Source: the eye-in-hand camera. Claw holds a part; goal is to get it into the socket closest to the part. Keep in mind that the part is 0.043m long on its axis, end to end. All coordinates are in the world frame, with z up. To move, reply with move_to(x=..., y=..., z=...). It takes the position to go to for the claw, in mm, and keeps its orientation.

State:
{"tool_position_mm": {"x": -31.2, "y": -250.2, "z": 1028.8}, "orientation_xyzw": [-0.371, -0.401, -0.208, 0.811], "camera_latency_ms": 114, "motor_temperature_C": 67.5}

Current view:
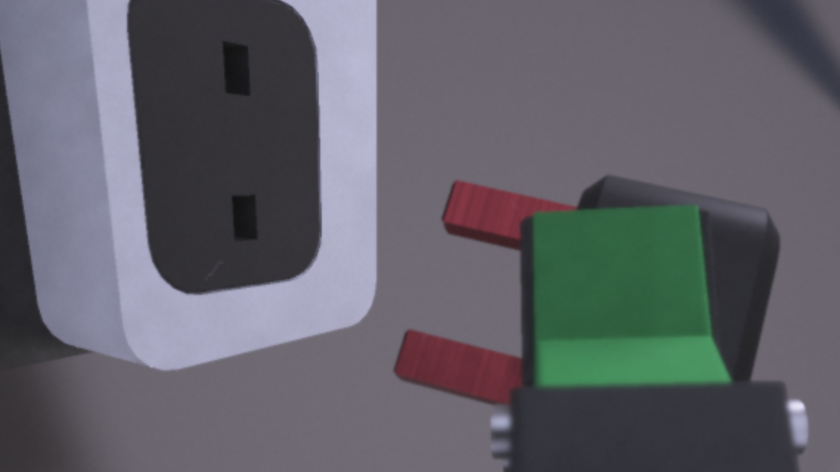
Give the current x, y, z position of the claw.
{"x": -31.2, "y": -250.2, "z": 1028.8}

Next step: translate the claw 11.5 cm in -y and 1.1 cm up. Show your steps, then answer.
Now at {"x": -31.2, "y": -250.2, "z": 1028.8}
Move by {"x": 0.0, "y": -115.0, "z": 11.0}
x: -31.2 + 0.0 = -31.2
y: -250.2 - 115.0 = -365.2
z: 1028.8 + 11.0 = 1039.8
So: move_to(x=-31.2, y=-365.2, z=1039.8)
